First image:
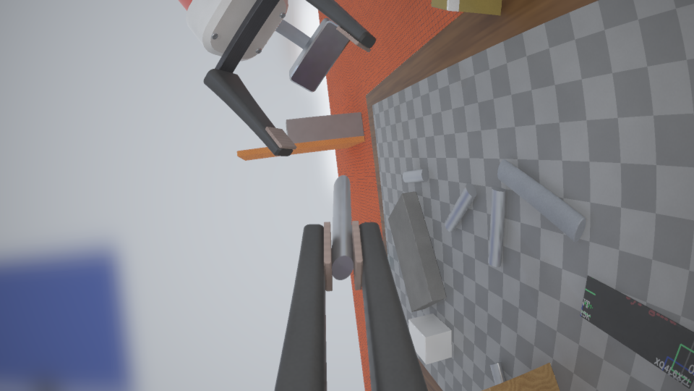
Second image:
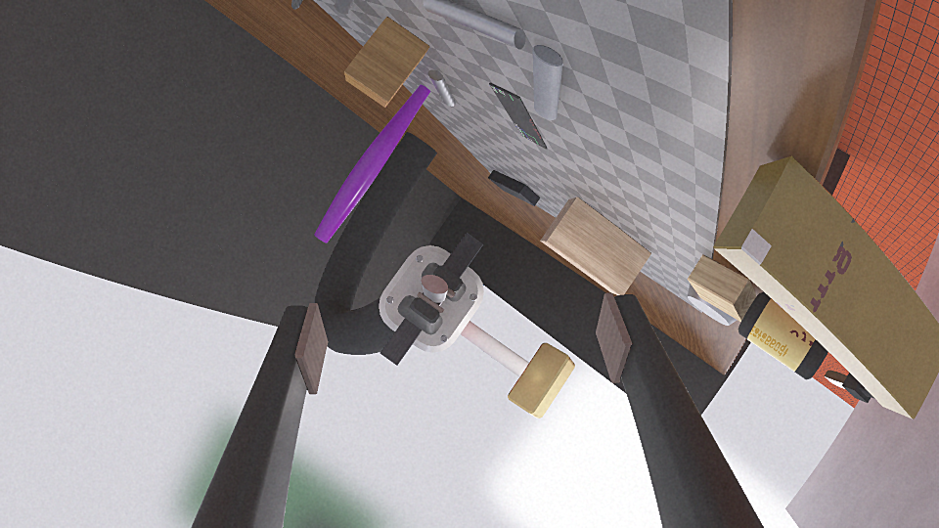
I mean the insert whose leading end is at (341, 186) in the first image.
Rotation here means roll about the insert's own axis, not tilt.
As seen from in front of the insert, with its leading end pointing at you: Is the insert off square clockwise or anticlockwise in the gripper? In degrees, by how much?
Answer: 12° anticlockwise
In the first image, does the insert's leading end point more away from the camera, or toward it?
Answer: away
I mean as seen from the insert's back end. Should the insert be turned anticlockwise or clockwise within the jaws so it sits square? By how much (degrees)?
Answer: 12° anticlockwise
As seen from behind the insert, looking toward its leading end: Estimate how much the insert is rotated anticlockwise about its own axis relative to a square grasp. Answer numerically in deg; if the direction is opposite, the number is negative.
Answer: -12
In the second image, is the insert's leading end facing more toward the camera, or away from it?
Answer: toward
